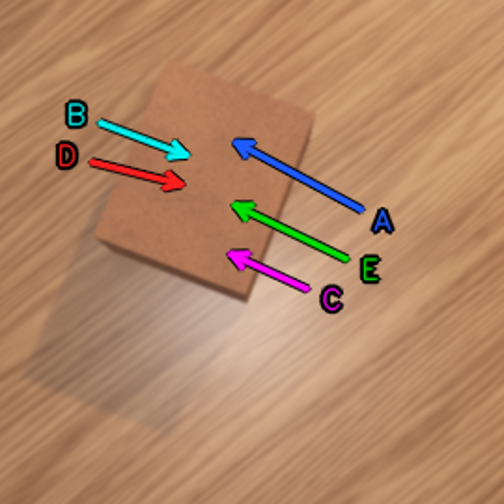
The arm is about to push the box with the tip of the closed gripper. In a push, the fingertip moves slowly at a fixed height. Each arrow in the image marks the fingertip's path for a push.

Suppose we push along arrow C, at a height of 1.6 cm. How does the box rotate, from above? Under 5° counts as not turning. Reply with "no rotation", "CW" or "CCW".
CW
